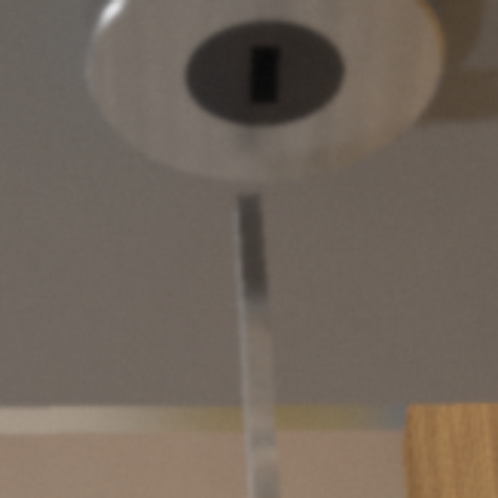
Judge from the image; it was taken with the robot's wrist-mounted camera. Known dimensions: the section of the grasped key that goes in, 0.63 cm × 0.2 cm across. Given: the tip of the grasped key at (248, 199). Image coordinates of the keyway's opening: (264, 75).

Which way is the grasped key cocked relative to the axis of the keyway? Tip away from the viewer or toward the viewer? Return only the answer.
toward
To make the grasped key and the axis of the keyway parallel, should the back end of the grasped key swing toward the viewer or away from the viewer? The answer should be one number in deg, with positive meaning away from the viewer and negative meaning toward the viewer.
-5
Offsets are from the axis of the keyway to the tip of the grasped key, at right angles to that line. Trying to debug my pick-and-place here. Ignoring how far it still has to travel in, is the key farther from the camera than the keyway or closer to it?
Farther
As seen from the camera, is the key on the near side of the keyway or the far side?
far
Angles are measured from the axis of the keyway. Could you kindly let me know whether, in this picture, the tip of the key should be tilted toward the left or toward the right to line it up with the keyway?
The tip should be tilted toward the right.
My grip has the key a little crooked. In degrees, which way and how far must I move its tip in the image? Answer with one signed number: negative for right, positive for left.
-2°
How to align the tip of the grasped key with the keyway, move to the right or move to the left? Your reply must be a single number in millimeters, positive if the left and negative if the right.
-1
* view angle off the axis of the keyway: 50 deg
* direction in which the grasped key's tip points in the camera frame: [-0.02, -0.94, 0.35]
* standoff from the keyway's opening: 3 mm
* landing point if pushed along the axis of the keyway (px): (247, 170)
